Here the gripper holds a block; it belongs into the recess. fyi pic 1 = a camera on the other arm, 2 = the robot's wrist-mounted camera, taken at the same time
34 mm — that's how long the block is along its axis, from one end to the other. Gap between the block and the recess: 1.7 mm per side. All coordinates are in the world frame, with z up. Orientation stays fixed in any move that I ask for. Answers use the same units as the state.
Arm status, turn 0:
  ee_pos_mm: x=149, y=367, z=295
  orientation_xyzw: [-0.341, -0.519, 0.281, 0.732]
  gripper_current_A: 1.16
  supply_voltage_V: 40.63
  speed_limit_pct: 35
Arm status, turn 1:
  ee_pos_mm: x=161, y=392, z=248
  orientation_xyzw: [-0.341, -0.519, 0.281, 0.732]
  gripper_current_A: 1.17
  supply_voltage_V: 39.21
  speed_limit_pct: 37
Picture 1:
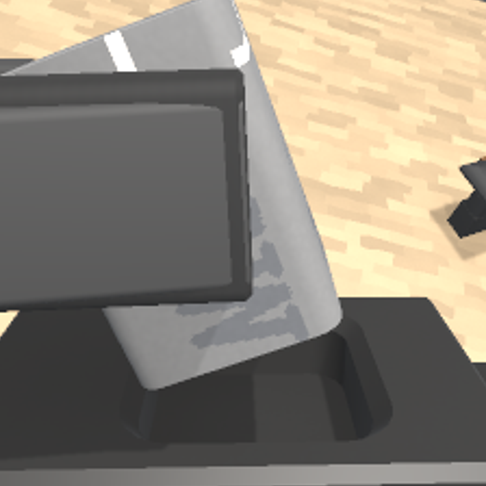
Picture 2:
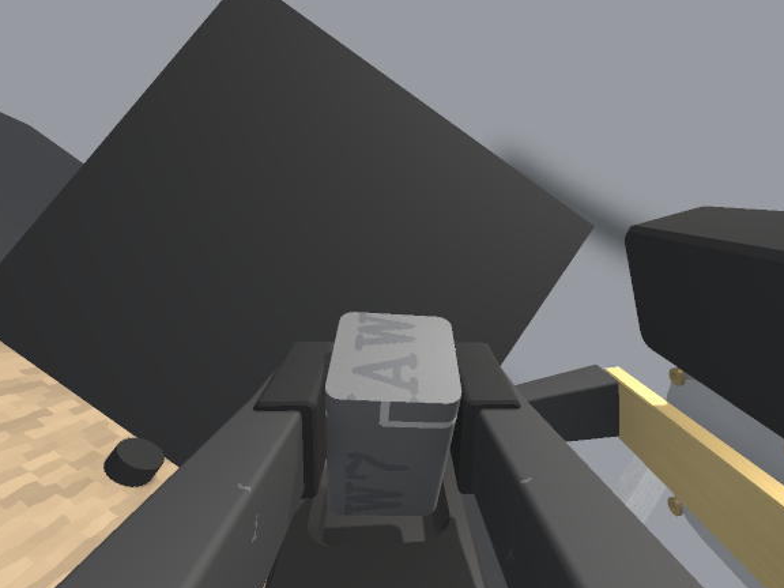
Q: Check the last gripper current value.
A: 1.17 A
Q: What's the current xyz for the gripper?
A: x=161, y=392, z=248
